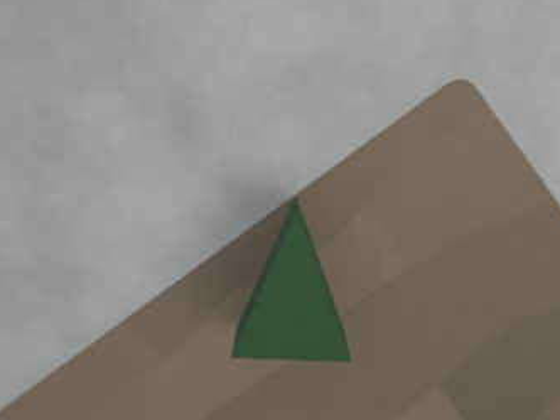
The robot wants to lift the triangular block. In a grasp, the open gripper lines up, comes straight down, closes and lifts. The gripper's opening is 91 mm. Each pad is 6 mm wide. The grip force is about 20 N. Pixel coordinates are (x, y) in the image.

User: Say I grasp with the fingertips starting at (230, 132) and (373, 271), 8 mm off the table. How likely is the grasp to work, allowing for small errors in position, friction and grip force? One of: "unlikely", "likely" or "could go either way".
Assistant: could go either way
